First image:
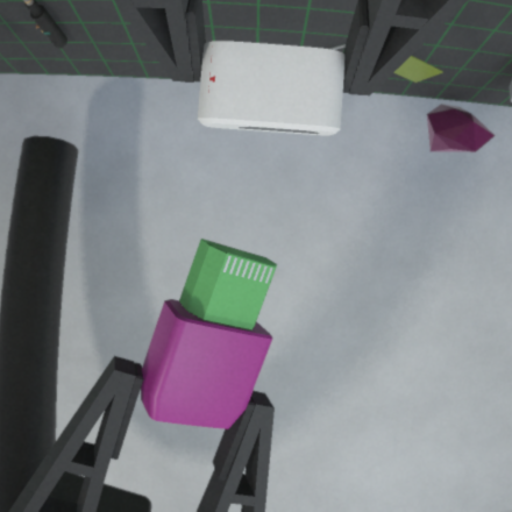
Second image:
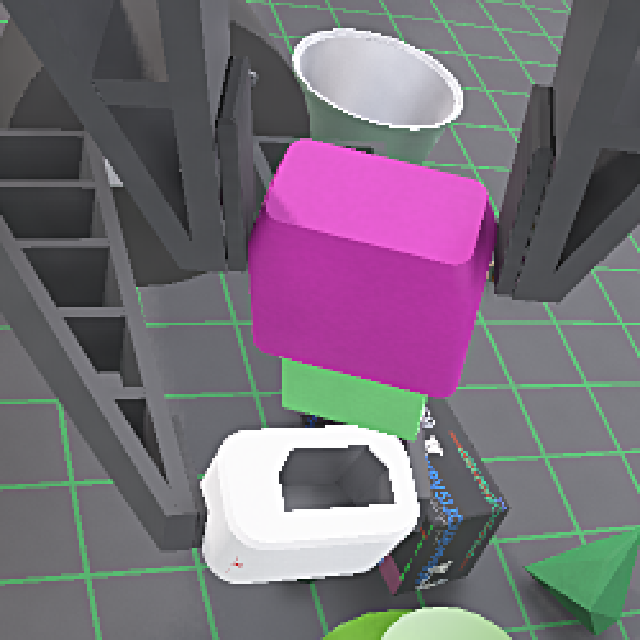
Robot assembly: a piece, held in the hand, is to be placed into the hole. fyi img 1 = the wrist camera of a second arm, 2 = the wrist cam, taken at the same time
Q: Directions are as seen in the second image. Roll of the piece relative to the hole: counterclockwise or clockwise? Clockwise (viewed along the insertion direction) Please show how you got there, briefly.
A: Across its tip, its midline runs from (292, 376) to (423, 410)
Matched to the hole, that would run from (291, 403) to (423, 382)
So it's rolled about 27° clockwise
Answer: clockwise
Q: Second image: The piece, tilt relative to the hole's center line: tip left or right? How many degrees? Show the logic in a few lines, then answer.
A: Tip at (357, 393)
30 mm back along its center line: (372, 256)
If it were straight, that would be at (454, 263)
The difference has a component of 80.0 px left
At about 9.41 px/mm, that's 80.0 / 9.41 = 8.5 mm
Its rear end leans asin(8.5 / 30) = 16° that way, so its tip points right
Answer: right, 16 deg
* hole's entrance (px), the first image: (279, 130)
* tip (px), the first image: (243, 253)
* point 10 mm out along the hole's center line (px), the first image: (275, 177)
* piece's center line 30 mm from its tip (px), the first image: (198, 378)
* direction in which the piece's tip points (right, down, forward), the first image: [0.34, -0.94, 0.06]
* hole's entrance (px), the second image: (335, 477)
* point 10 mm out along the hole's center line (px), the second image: (358, 449)
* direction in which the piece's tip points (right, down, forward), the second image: [-0.07, 0.41, 0.91]
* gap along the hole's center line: 26.5 mm
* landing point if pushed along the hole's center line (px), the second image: (297, 475)
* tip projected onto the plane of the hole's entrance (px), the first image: (251, 127)
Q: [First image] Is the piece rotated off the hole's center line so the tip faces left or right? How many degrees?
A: right, 16 deg
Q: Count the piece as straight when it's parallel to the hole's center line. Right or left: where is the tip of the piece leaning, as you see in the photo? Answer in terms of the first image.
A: right
